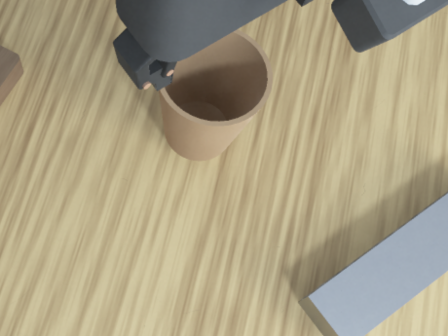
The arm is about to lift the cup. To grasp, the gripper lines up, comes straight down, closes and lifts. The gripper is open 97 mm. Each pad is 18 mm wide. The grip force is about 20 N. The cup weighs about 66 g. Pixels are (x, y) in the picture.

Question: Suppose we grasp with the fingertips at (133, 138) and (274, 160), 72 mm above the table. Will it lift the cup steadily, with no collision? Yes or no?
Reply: No
